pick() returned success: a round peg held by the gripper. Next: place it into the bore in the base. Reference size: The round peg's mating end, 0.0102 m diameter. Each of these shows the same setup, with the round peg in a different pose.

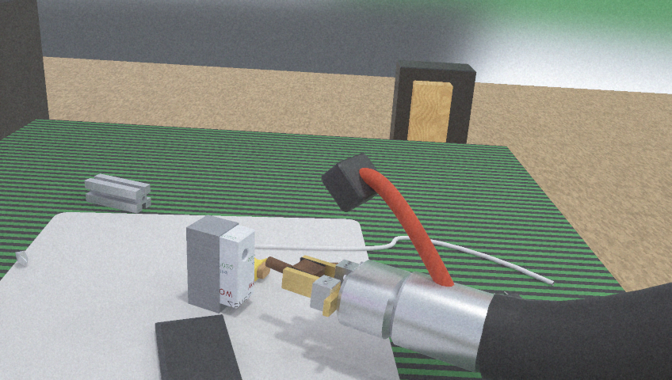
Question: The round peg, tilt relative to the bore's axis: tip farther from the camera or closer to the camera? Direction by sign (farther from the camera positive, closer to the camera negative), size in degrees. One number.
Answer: 4.3

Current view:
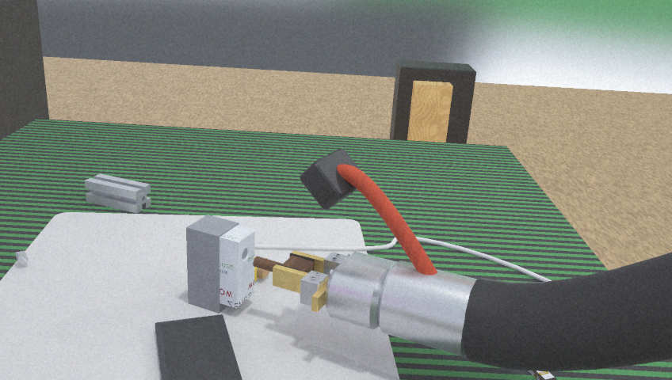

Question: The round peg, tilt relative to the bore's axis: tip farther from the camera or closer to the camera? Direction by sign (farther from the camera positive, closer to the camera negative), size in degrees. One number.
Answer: -4.1

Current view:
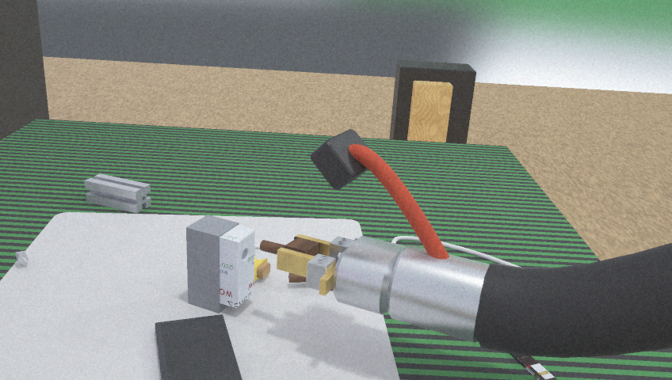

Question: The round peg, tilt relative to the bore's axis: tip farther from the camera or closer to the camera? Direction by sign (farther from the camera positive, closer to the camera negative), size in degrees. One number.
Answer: 7.2

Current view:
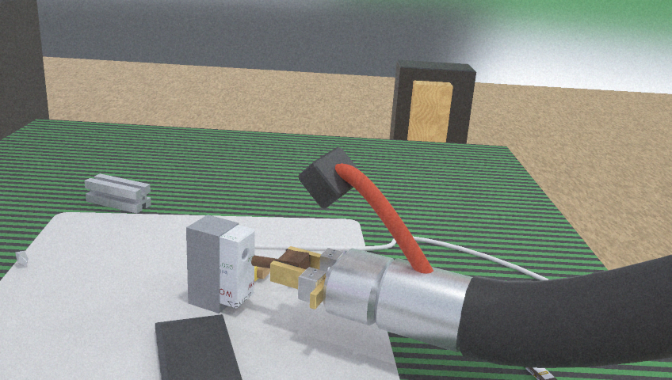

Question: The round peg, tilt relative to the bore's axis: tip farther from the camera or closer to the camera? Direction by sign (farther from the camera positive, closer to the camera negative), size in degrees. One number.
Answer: 2.4

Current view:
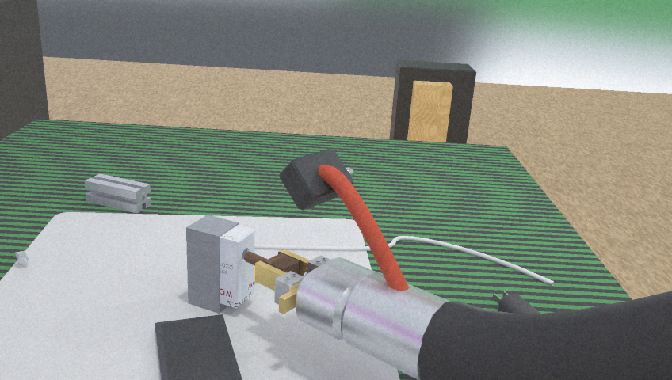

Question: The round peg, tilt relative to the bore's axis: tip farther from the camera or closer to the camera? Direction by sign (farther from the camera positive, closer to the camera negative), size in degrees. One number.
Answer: 12.8

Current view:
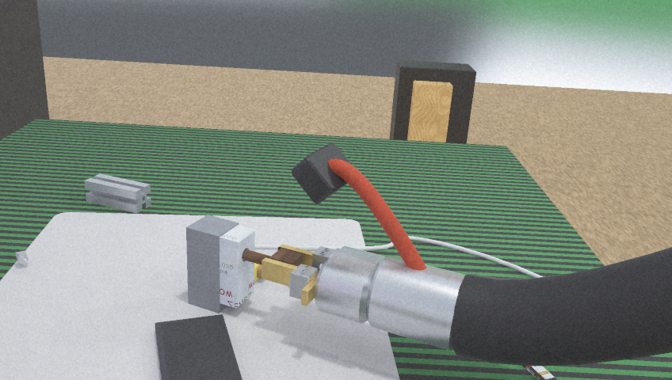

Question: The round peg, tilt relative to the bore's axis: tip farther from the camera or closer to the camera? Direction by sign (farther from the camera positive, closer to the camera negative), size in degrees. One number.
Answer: -0.1

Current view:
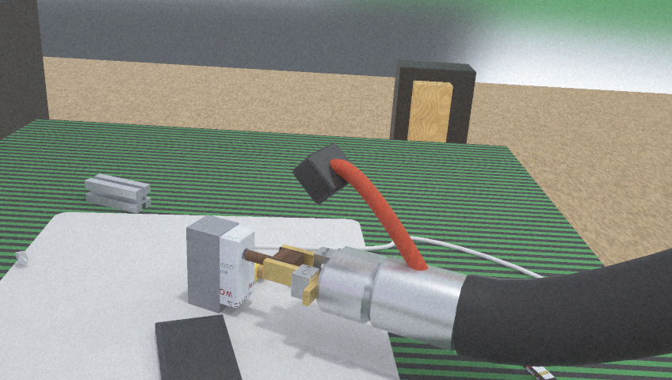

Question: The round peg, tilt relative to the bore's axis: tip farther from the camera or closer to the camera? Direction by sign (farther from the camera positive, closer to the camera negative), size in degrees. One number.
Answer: 0.0

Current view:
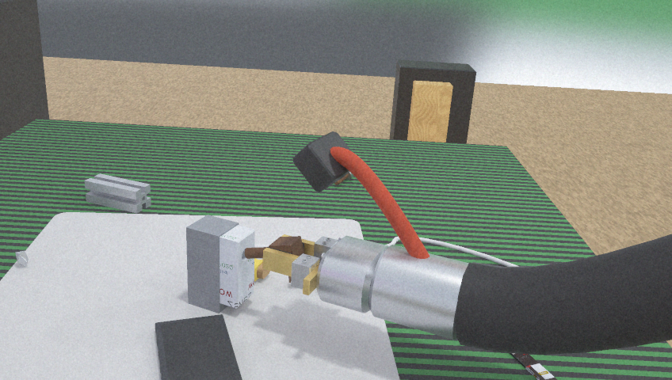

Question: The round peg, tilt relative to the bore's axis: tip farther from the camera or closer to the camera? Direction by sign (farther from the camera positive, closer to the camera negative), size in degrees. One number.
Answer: 7.1
